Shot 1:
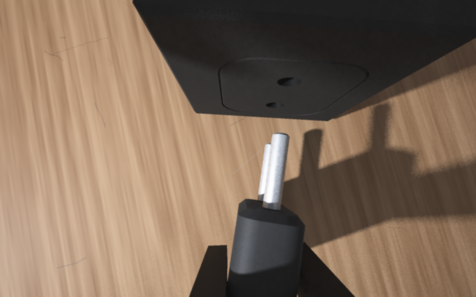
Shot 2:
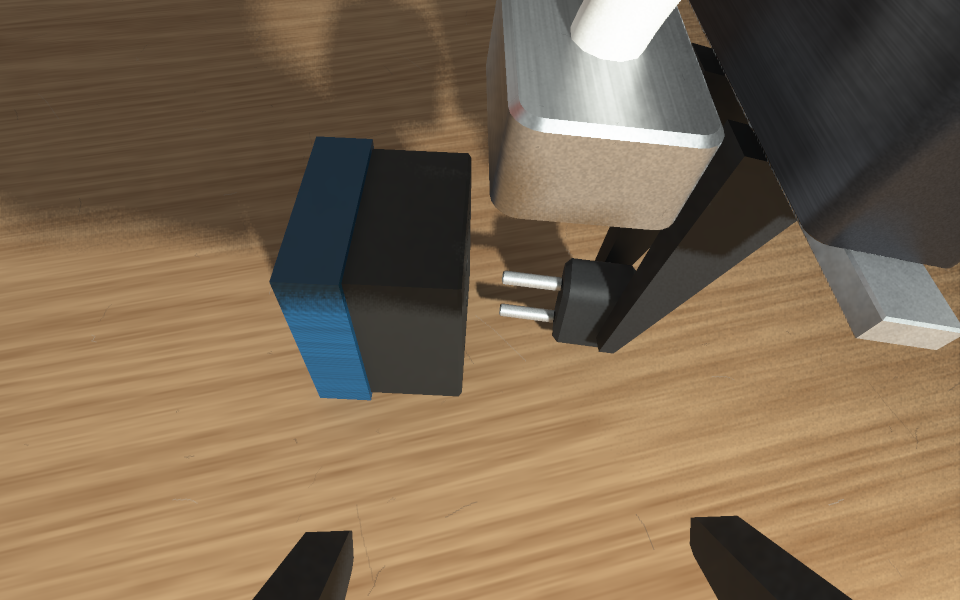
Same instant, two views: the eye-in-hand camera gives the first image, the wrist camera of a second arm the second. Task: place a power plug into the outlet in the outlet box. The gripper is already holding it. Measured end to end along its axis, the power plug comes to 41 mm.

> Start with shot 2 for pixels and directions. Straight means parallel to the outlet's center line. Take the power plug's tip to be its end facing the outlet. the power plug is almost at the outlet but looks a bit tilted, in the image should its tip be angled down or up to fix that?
its tip should be angled down.
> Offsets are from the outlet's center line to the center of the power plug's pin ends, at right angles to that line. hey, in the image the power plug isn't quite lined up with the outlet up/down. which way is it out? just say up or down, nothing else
down
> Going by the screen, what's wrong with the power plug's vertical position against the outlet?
It's low
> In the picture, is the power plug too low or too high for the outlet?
It's too low in the picture.
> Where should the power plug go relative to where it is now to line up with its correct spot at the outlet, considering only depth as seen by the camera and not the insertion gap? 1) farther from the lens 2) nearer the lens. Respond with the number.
2
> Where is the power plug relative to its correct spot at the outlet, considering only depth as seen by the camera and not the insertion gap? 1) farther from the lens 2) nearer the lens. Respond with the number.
1
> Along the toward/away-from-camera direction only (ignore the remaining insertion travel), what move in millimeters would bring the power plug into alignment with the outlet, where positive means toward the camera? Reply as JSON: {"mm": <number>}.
{"mm": 5}
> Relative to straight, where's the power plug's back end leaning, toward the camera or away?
It's leaning toward the camera.
